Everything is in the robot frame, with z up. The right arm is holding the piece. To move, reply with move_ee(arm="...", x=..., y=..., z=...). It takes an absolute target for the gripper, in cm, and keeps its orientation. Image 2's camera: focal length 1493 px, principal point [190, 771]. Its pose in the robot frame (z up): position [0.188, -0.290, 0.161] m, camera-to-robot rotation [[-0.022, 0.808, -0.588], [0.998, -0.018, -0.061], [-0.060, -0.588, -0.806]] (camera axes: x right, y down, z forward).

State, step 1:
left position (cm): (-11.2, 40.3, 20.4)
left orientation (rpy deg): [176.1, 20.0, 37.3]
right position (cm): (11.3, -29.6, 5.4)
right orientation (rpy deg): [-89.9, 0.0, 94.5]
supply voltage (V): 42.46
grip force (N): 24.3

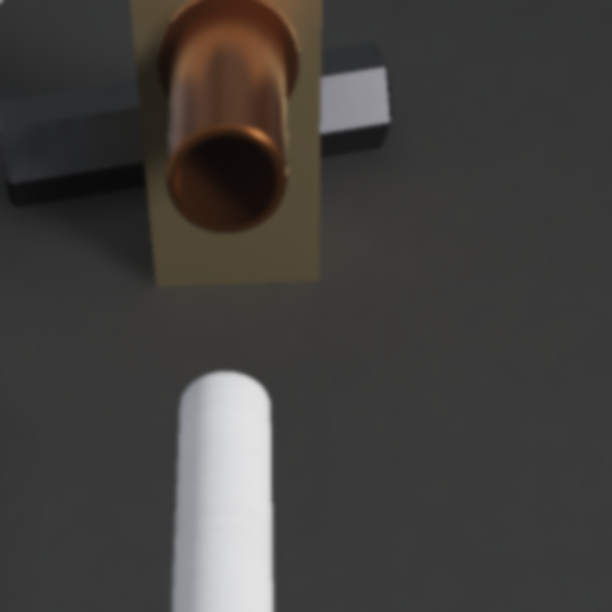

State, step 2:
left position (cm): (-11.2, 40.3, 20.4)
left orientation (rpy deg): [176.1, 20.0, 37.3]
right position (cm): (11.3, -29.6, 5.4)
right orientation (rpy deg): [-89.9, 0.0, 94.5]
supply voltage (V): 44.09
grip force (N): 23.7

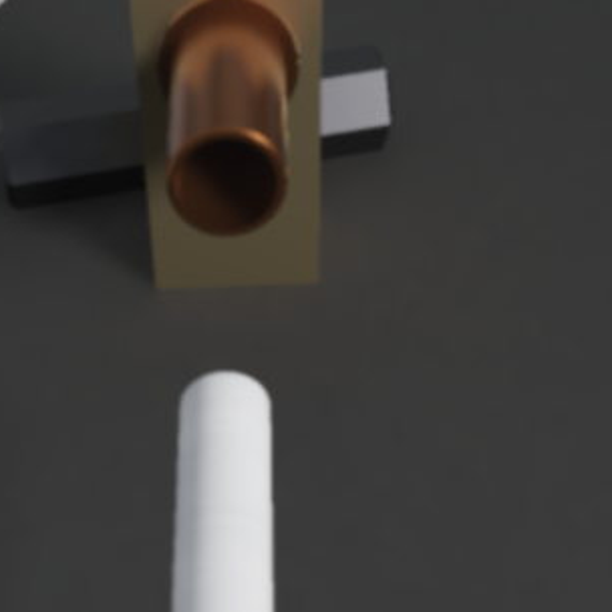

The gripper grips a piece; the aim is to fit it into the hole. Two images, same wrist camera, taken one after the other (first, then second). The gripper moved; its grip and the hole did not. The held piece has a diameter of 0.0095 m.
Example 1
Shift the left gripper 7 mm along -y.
move_ee(arm="left", x=-11.2, y=39.6, z=20.4)
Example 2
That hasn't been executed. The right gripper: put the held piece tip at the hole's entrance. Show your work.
Now at (11.3, -29.6, 5.4)
Move by (-3.9, 0.0, 0.1)
x: 11.3 - 3.9 = 7.4
y: -29.6 + 0.0 = -29.6
z: 5.4 + 0.1 = 5.5
Answer: move_ee(arm="right", x=7.4, y=-29.6, z=5.5)
